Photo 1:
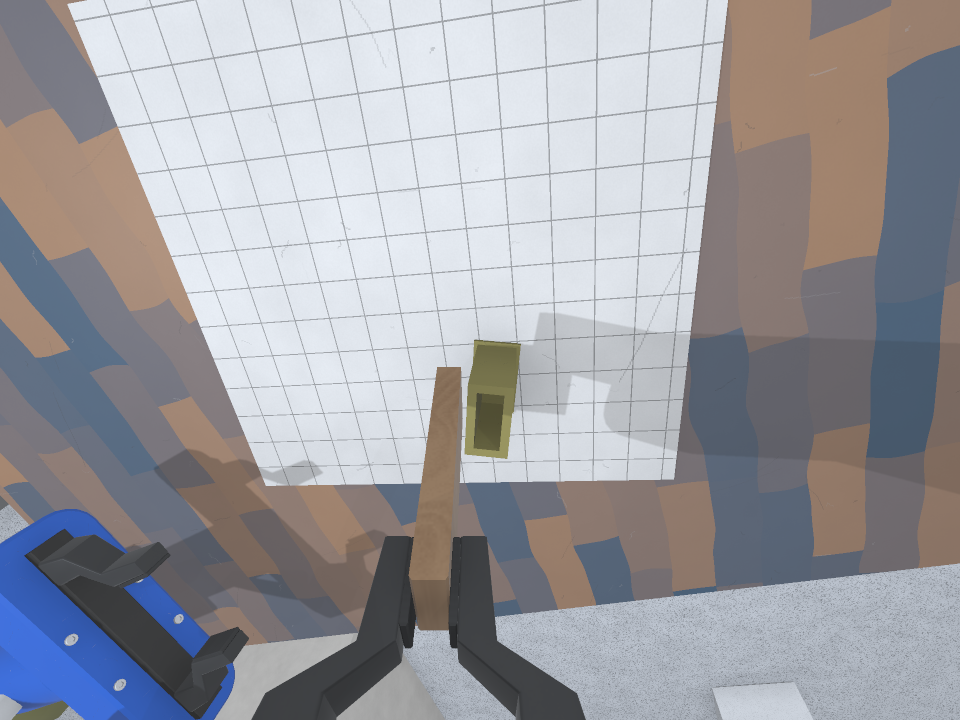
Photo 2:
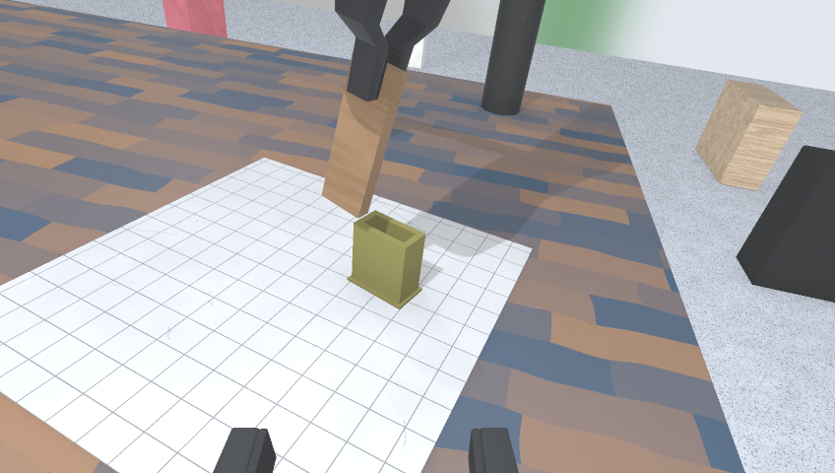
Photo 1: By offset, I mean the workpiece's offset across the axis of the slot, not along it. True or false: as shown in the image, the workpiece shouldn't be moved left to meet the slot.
True
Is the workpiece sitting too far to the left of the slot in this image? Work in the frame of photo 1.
Yes
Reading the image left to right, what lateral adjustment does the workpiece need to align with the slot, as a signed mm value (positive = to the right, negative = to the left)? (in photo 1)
+19.0 mm
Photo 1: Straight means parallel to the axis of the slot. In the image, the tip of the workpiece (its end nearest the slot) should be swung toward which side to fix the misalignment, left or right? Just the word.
right
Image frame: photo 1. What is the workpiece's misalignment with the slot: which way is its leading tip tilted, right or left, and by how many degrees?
Left, 7 degrees
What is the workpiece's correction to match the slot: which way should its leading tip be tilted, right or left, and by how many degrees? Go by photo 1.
Right, 7 degrees
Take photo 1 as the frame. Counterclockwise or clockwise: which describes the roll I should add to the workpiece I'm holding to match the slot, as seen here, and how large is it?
Clockwise, 3°.
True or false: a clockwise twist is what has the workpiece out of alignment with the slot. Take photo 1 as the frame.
False
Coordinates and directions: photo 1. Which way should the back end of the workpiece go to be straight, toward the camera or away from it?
Toward the camera, by 8°.
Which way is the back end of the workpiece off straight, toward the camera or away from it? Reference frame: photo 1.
Away from the camera, by 8°.
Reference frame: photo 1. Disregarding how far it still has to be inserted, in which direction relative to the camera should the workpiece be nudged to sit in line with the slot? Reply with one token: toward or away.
away
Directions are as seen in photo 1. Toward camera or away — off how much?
20.1 mm toward the camera.
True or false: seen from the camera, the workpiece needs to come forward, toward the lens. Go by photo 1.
False
